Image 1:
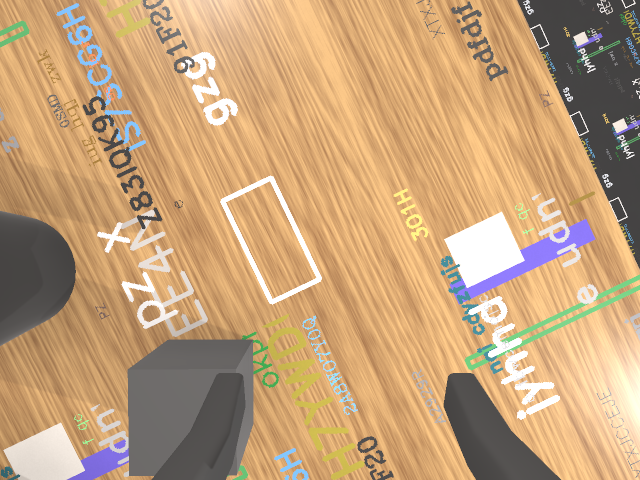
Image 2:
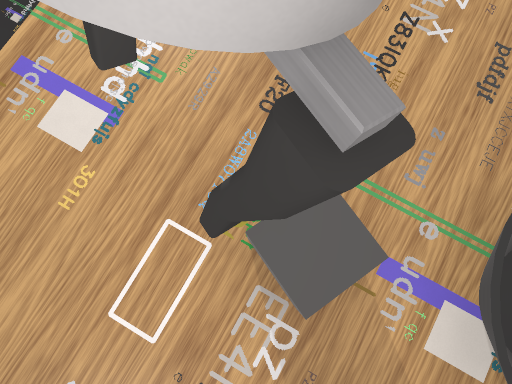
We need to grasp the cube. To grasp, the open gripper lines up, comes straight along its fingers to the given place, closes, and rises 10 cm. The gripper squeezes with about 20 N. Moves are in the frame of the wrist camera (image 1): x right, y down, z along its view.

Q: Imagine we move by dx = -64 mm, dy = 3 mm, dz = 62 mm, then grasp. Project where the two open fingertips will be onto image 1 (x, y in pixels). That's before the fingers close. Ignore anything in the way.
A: [135, 350] and [272, 350]

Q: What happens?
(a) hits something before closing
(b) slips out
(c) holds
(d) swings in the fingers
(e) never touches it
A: c
